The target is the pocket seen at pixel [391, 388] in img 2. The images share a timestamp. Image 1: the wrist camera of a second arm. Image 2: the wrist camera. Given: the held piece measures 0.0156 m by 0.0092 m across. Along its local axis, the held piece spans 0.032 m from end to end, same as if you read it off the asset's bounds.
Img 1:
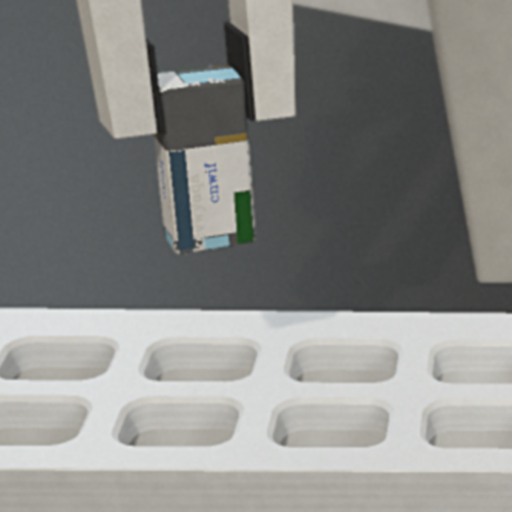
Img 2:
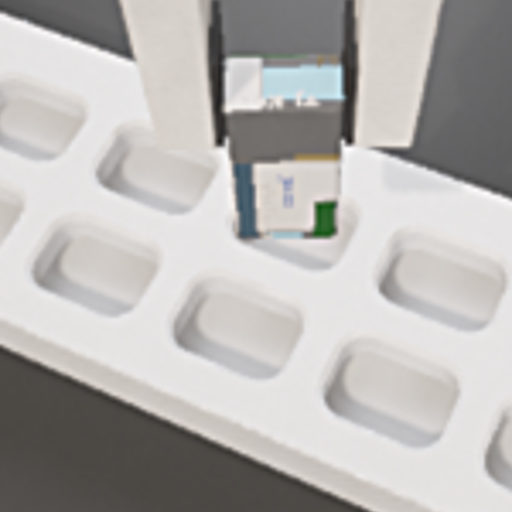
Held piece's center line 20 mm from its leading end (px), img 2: (285, 138)
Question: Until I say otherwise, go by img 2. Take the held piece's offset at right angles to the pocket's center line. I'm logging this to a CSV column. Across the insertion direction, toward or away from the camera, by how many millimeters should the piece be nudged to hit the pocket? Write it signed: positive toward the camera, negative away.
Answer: 12.9
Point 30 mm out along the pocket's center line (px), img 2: (398, 315)
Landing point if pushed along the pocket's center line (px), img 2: (296, 324)
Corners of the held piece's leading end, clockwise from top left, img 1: (166, 236), (241, 224), (254, 242), (178, 254)
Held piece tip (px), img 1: (210, 239)
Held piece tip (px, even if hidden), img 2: (286, 214)
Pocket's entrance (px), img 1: (331, 421)
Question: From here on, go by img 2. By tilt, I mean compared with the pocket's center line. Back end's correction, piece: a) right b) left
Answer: b
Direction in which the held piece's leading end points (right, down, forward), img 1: [-0.06, 0.83, 0.55]
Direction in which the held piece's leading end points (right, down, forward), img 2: [0.00, 0.48, 0.88]
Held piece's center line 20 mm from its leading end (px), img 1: (201, 141)
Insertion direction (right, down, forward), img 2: [0.03, 0.48, 0.88]
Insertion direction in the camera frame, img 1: [-0.03, 0.82, 0.57]
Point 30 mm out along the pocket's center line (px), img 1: (320, 293)
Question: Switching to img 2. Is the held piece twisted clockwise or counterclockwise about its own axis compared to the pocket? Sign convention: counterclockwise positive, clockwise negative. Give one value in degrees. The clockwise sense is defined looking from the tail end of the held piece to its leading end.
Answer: 27
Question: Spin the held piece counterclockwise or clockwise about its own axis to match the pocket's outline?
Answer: Clockwise
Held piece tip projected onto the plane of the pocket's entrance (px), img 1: (232, 409)
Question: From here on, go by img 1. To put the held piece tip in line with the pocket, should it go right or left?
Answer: Right
